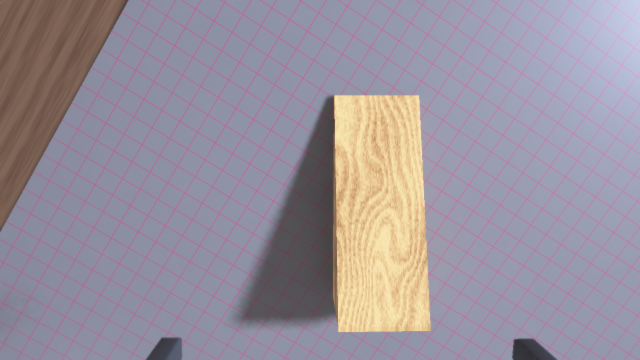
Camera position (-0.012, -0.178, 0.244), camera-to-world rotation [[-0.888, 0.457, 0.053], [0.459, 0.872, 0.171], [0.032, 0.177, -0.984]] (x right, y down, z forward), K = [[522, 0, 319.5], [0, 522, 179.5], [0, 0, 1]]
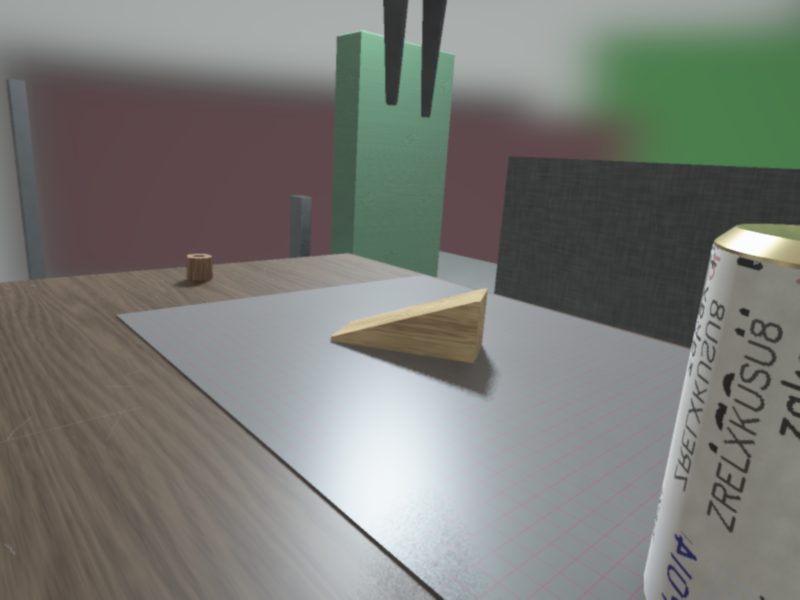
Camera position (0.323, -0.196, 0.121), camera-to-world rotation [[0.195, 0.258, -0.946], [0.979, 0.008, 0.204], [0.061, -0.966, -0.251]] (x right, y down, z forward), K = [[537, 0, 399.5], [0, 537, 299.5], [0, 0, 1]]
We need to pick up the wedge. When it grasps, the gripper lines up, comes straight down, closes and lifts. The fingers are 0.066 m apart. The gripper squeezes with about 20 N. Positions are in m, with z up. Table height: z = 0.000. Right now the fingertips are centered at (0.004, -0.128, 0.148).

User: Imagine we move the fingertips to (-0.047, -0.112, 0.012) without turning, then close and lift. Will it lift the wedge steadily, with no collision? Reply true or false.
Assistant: false
